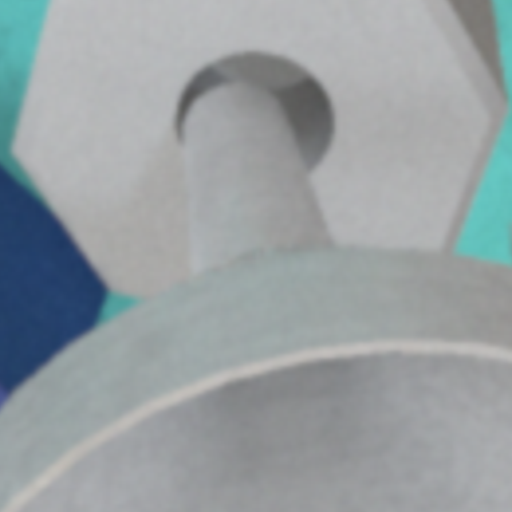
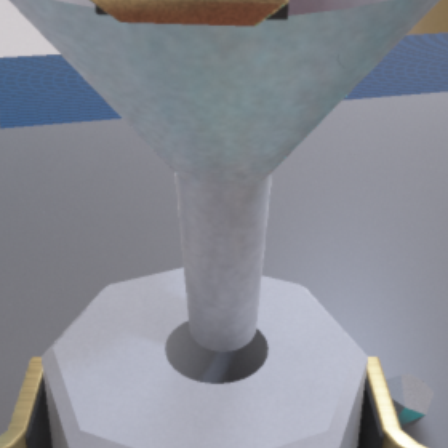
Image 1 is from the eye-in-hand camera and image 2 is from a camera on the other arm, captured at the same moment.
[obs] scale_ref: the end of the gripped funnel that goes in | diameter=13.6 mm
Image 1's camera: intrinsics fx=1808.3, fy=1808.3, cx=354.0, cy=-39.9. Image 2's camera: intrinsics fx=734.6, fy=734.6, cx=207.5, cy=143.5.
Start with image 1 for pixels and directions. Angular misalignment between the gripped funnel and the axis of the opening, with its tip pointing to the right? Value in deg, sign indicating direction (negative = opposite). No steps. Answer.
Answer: -9
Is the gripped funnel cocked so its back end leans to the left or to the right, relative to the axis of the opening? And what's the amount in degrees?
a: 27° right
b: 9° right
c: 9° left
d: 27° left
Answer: b
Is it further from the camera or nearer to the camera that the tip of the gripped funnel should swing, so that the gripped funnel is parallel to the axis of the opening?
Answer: nearer
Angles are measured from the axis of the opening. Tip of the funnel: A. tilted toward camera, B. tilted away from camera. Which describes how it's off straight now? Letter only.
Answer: B
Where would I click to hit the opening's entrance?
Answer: (255,122)
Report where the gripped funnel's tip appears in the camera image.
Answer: (235,130)
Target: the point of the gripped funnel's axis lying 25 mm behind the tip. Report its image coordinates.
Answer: (264,265)
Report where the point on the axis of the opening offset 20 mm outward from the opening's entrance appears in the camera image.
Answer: (243,227)
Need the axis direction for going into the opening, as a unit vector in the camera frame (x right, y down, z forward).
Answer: [0.00, -0.41, 0.91]
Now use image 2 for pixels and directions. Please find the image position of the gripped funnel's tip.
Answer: (222,325)
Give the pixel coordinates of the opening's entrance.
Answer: (216,347)
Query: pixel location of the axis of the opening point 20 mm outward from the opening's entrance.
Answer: (217,240)
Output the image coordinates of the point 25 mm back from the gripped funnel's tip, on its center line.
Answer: (223,203)
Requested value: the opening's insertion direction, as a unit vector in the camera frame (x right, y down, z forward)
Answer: [0.00, 0.91, 0.41]
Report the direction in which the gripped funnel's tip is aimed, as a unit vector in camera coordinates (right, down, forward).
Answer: [0.01, 0.83, 0.56]
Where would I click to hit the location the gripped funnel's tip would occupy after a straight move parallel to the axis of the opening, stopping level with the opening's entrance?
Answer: (222,340)
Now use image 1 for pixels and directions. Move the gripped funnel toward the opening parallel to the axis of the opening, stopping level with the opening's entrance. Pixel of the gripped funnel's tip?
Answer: (237,115)
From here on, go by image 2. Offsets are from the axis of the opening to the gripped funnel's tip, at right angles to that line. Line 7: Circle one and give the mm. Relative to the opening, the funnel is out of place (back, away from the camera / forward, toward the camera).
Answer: Back, away from the camera, 2 mm
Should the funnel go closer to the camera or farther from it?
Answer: Closer
